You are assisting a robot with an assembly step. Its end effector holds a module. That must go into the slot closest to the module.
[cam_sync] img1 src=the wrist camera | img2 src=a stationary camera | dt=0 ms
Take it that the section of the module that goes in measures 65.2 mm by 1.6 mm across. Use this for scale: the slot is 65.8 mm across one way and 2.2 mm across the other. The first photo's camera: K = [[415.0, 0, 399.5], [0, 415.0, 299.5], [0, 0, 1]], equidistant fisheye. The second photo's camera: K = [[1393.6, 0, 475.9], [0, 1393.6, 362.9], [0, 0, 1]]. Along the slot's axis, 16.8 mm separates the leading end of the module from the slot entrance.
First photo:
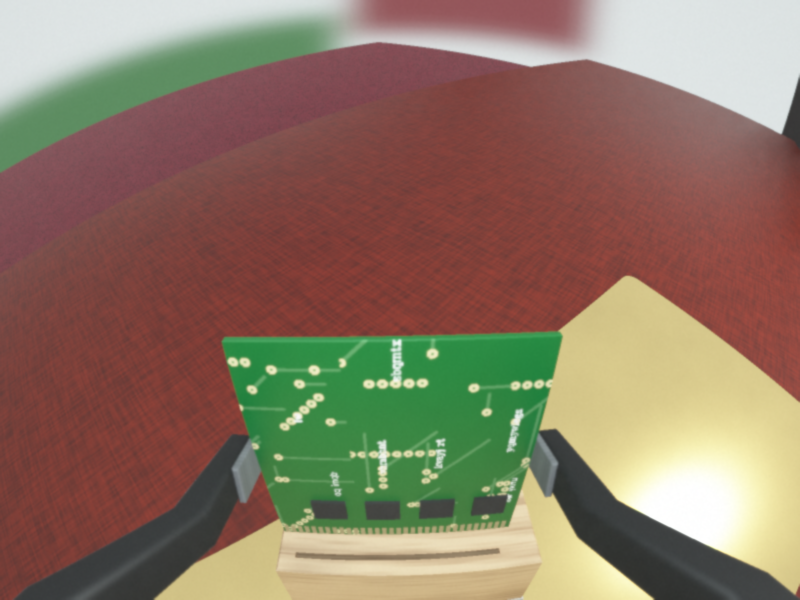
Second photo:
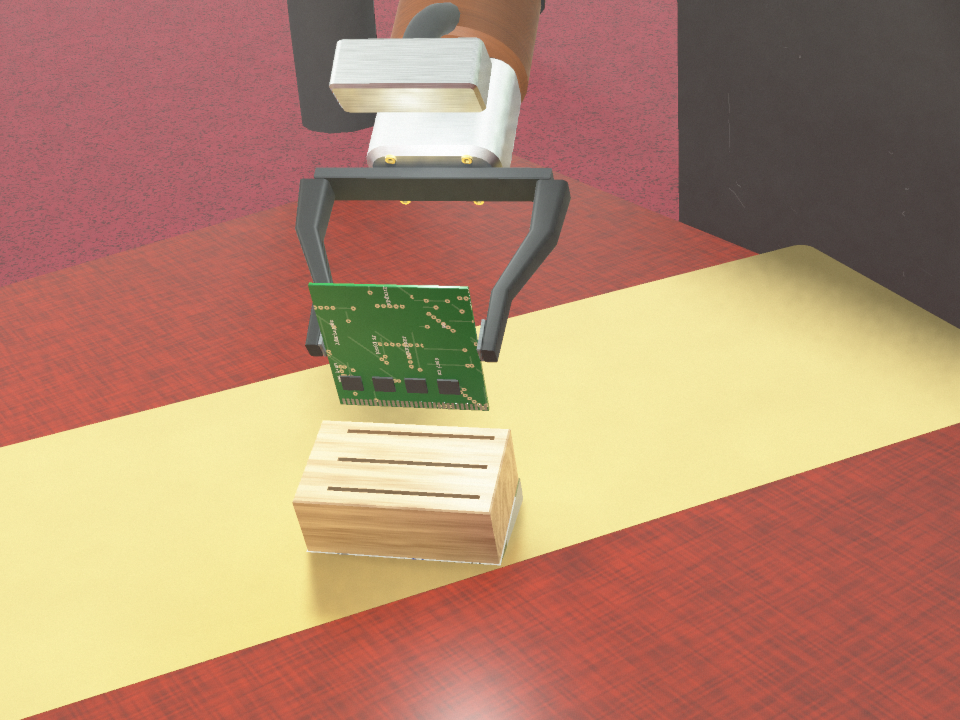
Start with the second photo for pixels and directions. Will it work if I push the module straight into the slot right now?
Yes. It's lined up and straight, so guide it straight in.
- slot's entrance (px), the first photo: [397, 557]
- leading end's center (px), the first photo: [396, 532]
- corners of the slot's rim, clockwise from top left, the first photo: [297, 552], [497, 548], [498, 553], [296, 557]
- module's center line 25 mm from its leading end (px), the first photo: [395, 481]
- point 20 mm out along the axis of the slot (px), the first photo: [396, 526]
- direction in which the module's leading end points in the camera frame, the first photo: [0.01, 0.89, 0.46]
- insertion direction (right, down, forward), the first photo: [0.01, 0.89, 0.46]
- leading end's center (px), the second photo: [414, 406]
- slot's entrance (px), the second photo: [420, 434]
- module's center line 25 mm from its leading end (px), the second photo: [404, 363]
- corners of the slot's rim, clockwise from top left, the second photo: [349, 429], [493, 436], [492, 439], [348, 432]
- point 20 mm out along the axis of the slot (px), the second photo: [412, 401]
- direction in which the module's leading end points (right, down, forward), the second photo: [0.13, 0.73, 0.67]
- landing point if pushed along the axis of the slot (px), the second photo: [420, 434]
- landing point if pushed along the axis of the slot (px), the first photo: [397, 557]
